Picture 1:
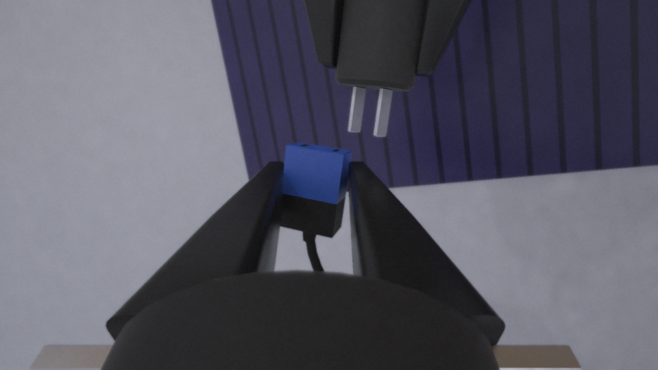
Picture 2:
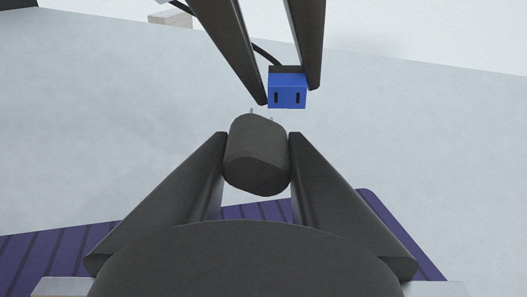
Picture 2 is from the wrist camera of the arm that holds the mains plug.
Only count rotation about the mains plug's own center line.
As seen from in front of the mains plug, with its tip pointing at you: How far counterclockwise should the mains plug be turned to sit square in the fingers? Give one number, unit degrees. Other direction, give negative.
-27
